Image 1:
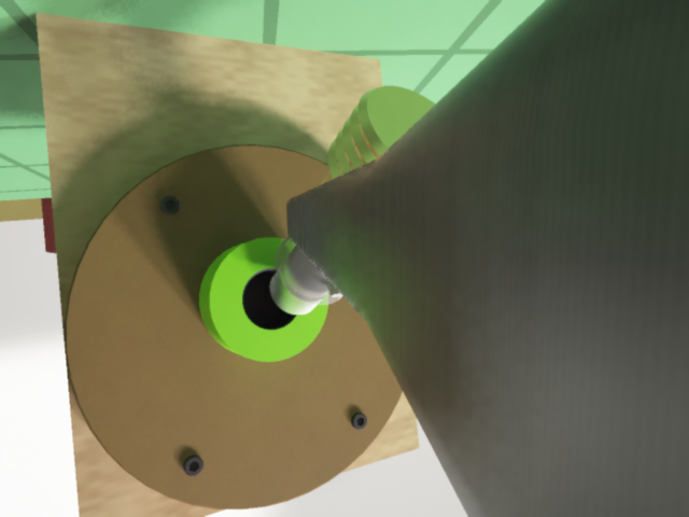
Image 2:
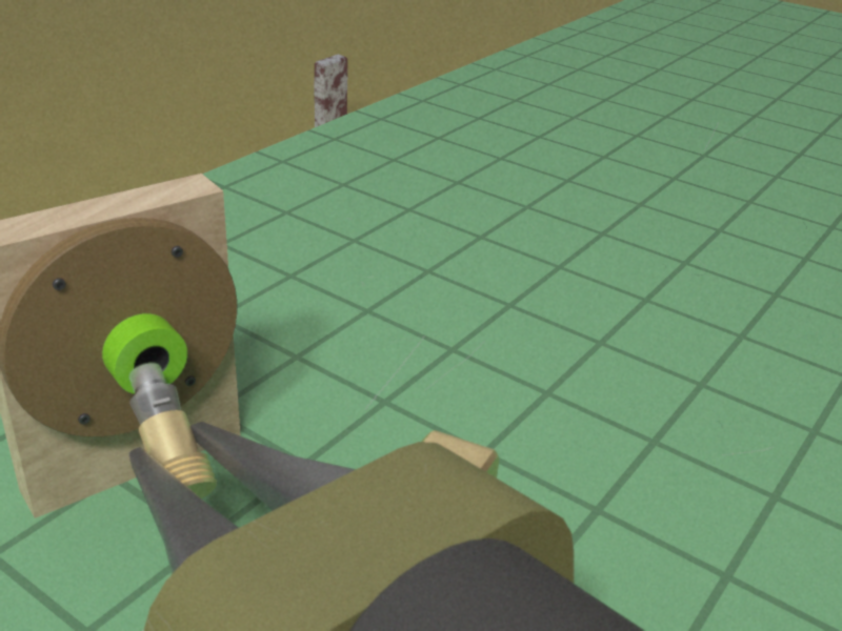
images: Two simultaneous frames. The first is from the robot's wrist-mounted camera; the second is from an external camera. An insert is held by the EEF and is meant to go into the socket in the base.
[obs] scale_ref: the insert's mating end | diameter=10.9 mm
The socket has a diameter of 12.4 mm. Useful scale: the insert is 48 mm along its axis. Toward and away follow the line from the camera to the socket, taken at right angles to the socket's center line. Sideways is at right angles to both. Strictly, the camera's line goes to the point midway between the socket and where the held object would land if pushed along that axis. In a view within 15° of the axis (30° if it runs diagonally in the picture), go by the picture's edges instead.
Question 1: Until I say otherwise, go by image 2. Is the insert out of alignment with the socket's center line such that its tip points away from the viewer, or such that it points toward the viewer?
Toward
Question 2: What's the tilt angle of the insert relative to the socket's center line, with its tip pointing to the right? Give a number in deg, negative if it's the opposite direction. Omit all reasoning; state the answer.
18
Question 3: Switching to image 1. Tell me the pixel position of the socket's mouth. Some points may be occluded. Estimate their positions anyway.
(272, 298)
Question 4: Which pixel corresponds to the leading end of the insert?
(293, 292)
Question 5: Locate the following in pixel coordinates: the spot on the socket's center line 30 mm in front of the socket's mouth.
(334, 300)
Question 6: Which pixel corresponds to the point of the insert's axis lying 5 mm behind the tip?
(302, 281)
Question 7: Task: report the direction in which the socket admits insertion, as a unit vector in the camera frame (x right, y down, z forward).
[-0.46, 0.07, 0.89]
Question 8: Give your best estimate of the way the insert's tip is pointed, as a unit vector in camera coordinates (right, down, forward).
[-0.46, 0.52, 0.71]
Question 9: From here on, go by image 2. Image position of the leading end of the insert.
(144, 371)
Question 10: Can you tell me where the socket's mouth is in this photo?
(151, 361)
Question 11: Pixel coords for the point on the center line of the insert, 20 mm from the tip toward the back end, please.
(162, 421)
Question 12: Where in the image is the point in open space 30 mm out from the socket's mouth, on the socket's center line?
(189, 406)
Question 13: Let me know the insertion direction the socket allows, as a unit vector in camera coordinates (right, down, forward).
[-0.60, -0.46, 0.65]
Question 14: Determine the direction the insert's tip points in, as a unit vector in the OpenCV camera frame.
[-0.41, -0.83, 0.39]
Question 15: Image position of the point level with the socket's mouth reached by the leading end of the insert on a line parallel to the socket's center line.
(141, 367)
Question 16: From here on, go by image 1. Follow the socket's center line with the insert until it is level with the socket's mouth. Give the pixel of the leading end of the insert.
(288, 292)
